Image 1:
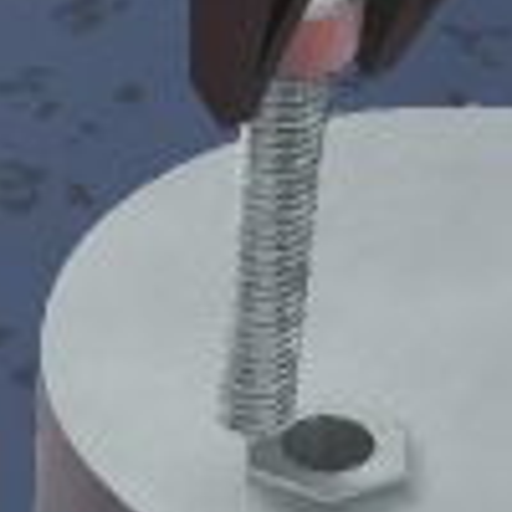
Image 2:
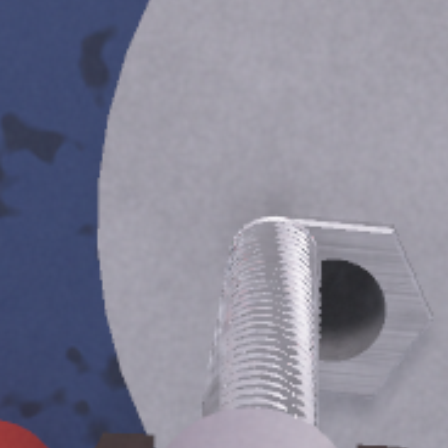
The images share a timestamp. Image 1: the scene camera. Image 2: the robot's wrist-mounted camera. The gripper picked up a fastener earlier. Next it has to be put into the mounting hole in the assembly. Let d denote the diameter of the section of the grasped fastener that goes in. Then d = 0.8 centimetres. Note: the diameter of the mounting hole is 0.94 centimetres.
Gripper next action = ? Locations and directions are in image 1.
Tilt the fastener's tail end 6° further from the camera, pivoting on its tip. Move the fastener 7.5 mm to the right and 1.0 mm nearer to the camera. Then push it straight in.
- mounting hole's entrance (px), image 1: [328, 443]
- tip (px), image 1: [253, 413]
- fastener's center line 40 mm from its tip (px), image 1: [286, 95]
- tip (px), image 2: [274, 257]
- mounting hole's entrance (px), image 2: [333, 310]
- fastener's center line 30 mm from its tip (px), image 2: [261, 392]
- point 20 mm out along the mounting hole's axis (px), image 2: [347, 376]
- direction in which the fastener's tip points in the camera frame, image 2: [-0.01, -0.33, 0.94]
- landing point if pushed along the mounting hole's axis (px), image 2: [273, 251]
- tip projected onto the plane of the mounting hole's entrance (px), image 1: [252, 433]

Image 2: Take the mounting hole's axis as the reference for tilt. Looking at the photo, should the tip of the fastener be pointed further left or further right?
It should be pointed further left.

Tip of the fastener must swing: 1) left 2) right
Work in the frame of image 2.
1
